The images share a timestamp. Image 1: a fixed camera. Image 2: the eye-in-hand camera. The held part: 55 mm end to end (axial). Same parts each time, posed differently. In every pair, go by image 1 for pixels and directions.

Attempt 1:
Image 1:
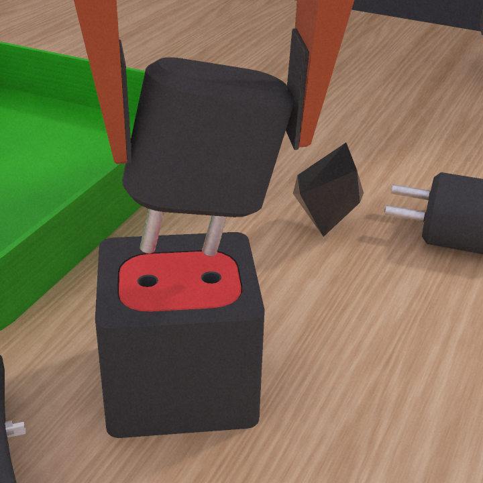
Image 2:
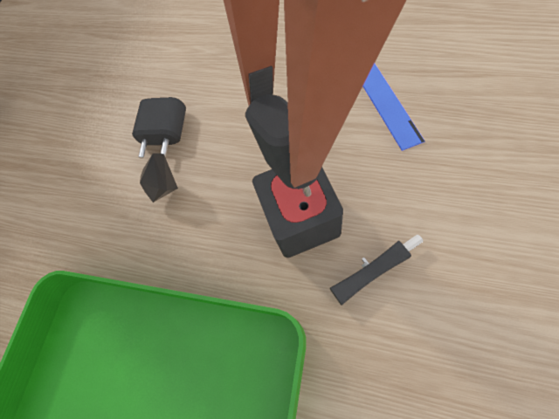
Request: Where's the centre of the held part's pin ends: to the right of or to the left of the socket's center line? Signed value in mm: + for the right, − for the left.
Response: -0.2
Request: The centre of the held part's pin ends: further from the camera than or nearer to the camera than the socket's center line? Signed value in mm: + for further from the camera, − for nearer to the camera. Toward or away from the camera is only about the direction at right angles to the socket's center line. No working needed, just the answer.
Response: -1.9
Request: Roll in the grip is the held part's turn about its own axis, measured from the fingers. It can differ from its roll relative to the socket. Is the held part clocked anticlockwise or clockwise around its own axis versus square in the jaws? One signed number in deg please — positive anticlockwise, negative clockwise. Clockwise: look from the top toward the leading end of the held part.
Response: 6.8
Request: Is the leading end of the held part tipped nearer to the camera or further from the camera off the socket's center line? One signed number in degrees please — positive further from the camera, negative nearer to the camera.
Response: -3.9
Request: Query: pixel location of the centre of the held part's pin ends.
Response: (178, 252)
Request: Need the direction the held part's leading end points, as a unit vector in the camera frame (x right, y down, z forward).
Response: [-0.26, 0.85, 0.46]

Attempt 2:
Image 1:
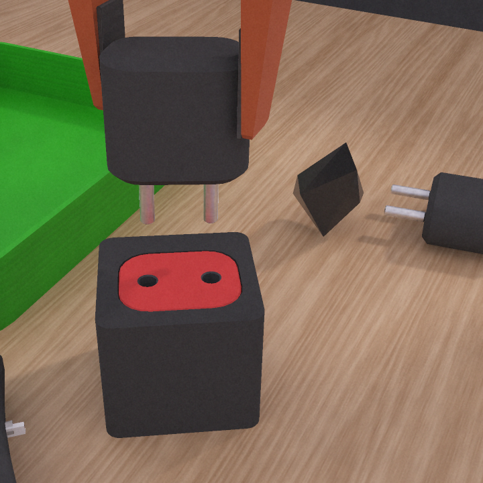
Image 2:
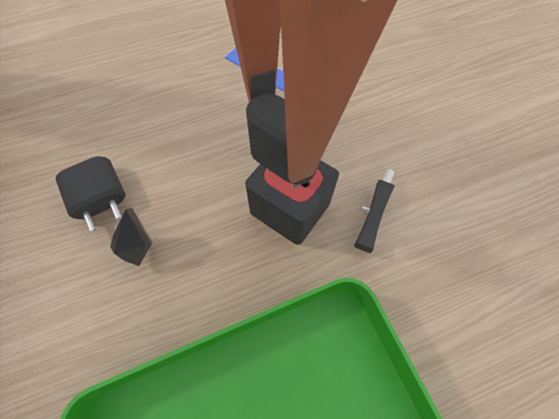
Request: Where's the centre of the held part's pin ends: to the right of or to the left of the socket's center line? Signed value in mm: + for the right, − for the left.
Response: 0.3
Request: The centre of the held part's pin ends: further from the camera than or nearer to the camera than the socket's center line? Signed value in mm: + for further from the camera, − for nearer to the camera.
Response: 11.4
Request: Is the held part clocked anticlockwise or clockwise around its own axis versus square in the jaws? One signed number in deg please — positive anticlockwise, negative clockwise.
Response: 26.0
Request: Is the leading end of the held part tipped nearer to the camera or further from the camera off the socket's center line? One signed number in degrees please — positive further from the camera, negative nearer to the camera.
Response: 0.2
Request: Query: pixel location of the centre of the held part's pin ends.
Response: (179, 220)
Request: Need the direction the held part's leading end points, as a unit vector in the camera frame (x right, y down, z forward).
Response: [-0.03, 0.83, 0.55]

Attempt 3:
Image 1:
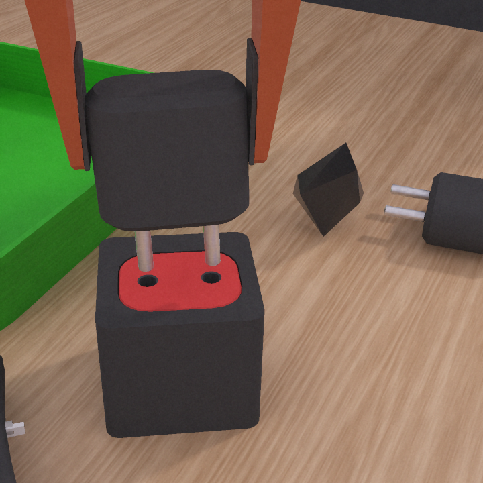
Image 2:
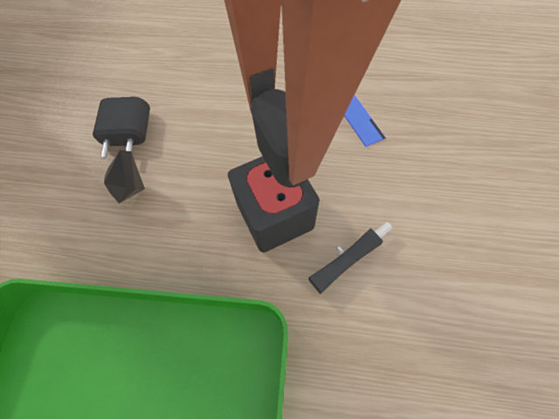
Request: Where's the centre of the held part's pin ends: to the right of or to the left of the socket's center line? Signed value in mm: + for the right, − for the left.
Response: 0.2
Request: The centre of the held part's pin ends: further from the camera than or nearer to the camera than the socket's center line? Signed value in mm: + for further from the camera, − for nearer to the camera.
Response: -7.5
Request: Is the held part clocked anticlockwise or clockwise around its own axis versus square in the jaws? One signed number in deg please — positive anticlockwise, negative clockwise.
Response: -0.1
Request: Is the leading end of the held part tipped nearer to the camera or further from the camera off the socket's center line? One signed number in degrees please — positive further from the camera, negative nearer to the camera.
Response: -2.1
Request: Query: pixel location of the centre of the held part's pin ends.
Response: (179, 265)
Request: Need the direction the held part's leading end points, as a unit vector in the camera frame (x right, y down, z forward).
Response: [0.03, 0.85, 0.52]

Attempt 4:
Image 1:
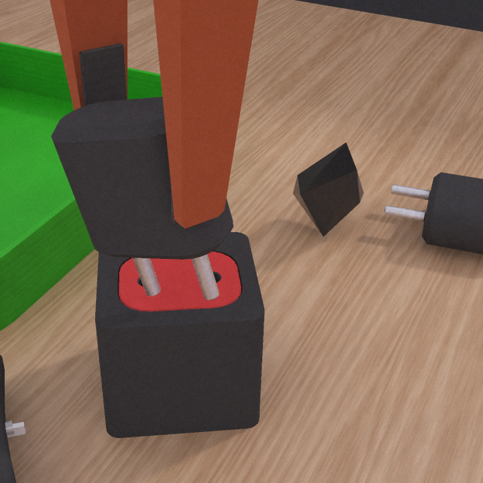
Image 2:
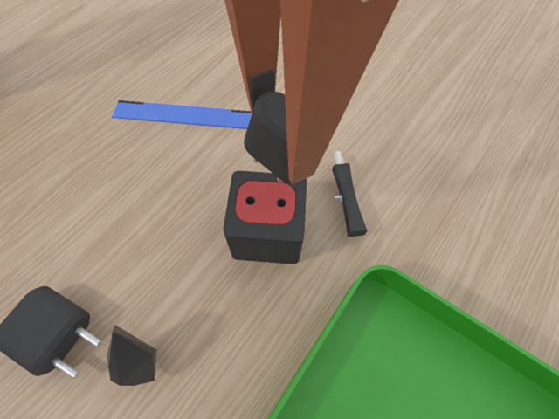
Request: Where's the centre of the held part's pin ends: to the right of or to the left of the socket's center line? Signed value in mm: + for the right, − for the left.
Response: 0.7
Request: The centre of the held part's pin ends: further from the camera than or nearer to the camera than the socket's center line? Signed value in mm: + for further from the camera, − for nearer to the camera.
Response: -18.1
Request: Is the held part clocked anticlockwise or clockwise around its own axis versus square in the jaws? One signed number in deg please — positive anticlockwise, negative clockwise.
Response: 28.9
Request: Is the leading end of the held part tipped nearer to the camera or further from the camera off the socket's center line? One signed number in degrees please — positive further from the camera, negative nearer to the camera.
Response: -5.8
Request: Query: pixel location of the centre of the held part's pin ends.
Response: (182, 294)
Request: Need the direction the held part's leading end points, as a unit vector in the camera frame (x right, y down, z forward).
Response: [0.24, 0.85, 0.47]

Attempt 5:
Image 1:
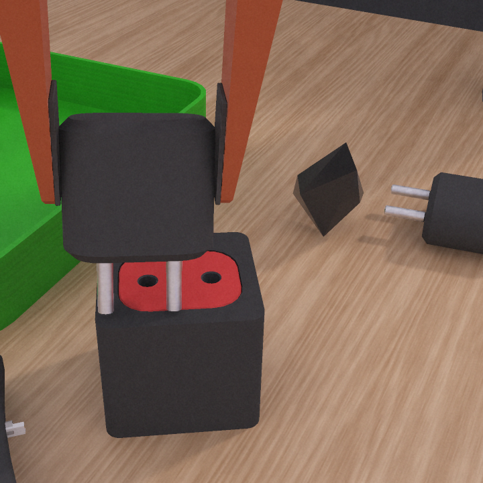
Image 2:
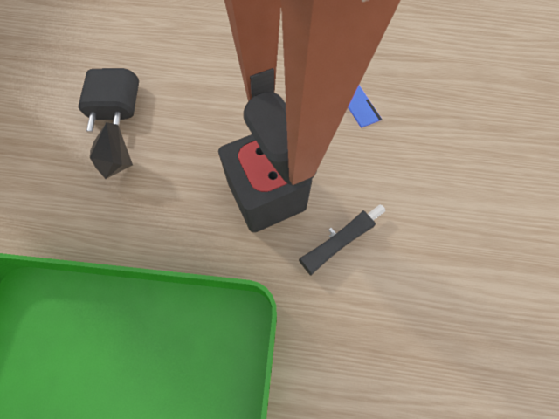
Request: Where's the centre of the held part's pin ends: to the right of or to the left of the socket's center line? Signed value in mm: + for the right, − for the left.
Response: -11.7
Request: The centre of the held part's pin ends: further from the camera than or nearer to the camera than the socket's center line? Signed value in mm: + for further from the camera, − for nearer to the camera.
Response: -15.9
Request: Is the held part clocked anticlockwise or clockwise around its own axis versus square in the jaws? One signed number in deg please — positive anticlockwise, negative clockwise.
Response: 1.3
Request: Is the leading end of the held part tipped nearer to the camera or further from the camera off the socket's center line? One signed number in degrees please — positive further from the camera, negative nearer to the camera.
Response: -16.9
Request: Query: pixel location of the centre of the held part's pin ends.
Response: (140, 311)
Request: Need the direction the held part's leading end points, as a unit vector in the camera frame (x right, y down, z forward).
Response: [-0.03, 0.96, 0.28]
